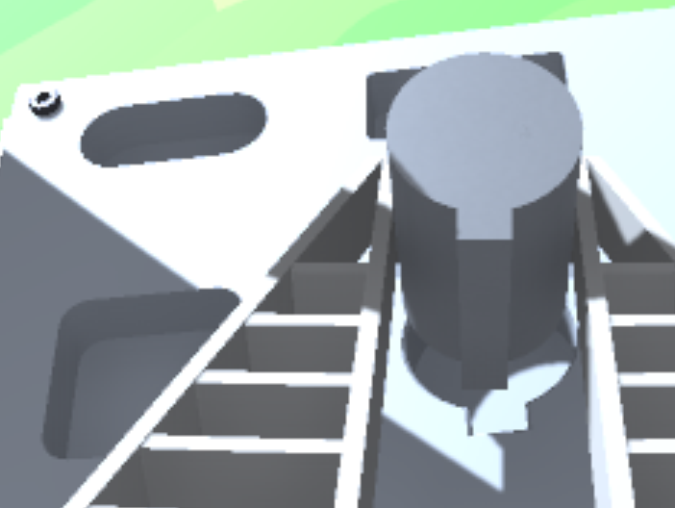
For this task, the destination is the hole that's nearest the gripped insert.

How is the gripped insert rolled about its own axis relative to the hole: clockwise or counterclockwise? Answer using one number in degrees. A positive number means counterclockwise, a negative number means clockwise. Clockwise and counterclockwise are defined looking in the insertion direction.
-5
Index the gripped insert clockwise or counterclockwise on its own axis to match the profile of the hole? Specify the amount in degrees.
Counterclockwise, 5 degrees
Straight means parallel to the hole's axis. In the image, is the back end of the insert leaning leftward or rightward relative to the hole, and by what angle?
Rightward, 4°
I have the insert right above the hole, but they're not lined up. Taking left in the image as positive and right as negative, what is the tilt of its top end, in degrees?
-4°
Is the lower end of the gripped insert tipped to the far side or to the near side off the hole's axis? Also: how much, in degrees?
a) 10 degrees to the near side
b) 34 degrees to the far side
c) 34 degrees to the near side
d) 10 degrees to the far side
d
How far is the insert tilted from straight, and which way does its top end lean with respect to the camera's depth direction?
10 degrees, top end toward the camera
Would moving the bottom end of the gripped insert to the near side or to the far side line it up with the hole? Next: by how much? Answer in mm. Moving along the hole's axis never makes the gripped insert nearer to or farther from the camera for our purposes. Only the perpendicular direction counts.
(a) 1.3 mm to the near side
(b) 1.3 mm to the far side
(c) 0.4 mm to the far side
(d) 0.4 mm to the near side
a
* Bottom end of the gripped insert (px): [484, 290]
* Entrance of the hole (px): [490, 336]
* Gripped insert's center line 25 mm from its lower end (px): [484, 155]
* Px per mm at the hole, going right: 9.1
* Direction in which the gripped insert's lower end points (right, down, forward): [0.00, 0.60, 0.80]
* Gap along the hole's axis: 6.5 mm
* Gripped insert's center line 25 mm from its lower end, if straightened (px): [461, 123]
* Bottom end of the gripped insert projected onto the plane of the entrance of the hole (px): [489, 327]
